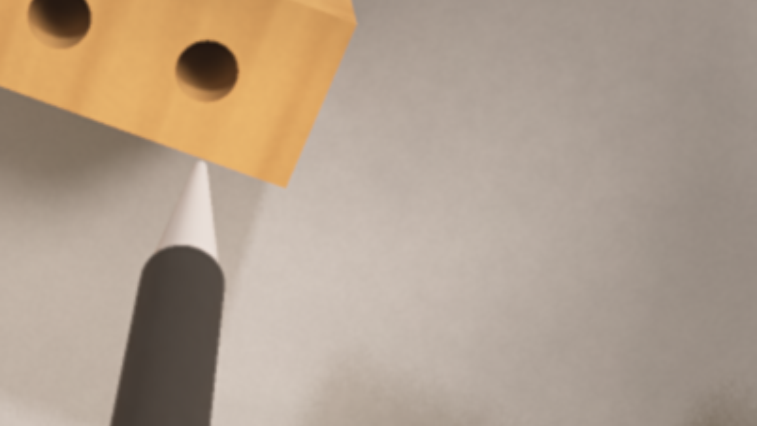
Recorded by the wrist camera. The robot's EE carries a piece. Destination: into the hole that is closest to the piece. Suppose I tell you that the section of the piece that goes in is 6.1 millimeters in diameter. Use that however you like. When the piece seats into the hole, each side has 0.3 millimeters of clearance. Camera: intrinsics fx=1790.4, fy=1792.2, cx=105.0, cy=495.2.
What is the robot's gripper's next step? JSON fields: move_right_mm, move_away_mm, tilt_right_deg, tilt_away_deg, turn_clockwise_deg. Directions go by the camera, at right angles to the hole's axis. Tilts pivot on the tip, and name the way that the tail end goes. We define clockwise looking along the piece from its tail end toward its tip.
{"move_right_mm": 0.5, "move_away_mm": -2.3, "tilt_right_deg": 3, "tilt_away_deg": -1, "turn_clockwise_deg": 0}

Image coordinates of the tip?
(200, 167)

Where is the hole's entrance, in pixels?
(206, 71)

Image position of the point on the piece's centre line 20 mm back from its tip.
(187, 253)

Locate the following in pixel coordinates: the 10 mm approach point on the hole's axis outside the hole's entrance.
(206, 102)

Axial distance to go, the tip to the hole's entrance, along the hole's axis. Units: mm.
21.6 mm

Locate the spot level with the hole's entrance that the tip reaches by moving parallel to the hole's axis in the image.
(201, 93)

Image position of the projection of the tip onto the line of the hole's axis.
(206, 143)
